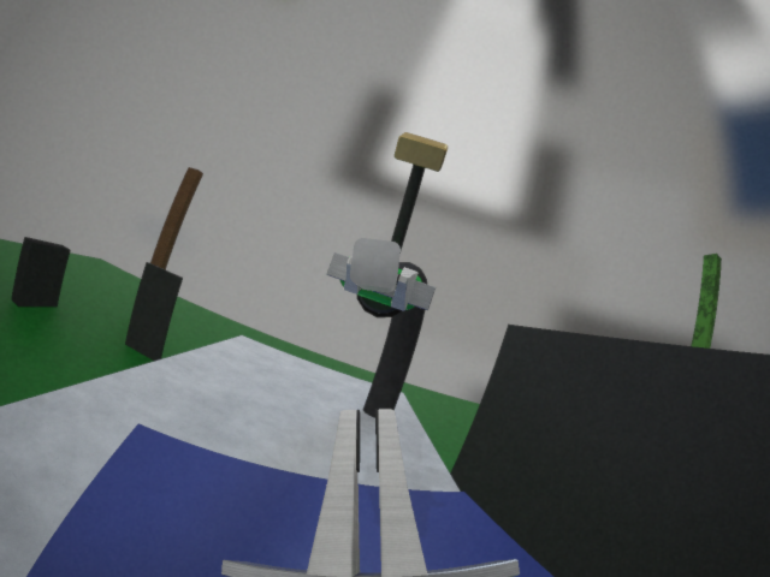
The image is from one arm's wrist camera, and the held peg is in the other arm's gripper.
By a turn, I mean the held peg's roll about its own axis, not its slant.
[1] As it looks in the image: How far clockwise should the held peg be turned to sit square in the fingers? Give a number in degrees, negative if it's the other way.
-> +12.2

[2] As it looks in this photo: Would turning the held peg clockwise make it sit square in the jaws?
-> Yes

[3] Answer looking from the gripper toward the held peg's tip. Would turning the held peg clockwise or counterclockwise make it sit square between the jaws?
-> Counterclockwise
